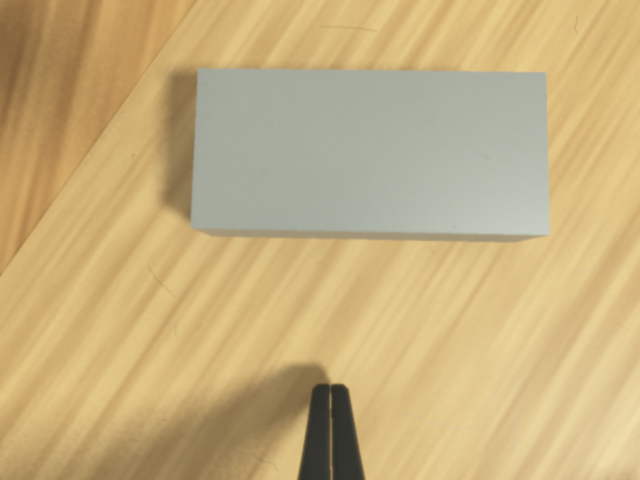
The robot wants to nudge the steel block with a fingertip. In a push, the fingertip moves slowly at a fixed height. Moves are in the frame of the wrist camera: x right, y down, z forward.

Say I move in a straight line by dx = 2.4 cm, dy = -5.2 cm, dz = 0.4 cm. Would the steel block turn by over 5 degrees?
Yes.

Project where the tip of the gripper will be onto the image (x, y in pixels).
(431, 160)

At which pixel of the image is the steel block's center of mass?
(366, 161)
